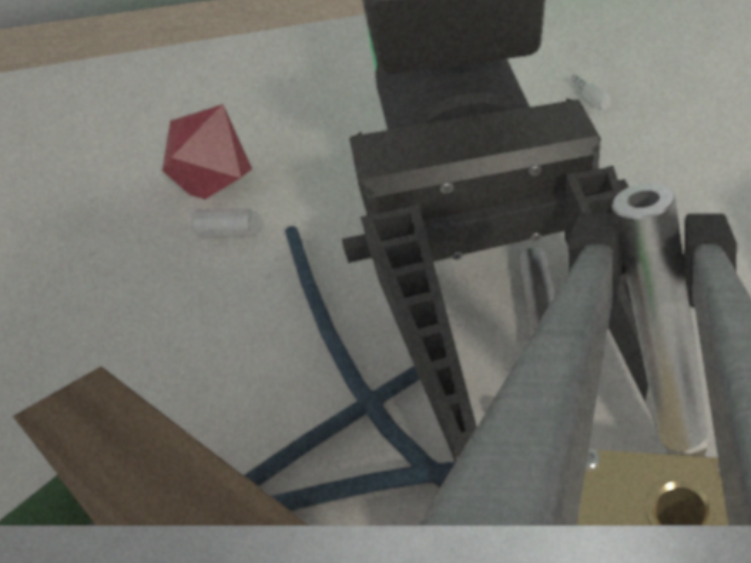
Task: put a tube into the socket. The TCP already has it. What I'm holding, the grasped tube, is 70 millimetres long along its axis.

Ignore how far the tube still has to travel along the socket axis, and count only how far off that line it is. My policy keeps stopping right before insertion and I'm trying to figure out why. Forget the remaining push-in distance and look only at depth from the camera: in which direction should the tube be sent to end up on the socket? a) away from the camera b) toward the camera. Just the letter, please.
b

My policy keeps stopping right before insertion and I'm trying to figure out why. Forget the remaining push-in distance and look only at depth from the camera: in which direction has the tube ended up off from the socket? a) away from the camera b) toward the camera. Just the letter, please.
a

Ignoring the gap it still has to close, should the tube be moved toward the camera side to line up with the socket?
Yes

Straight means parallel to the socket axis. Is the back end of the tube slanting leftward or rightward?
It slants leftward.

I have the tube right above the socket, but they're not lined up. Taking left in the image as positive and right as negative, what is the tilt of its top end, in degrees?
8°

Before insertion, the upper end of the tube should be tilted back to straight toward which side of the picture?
Right
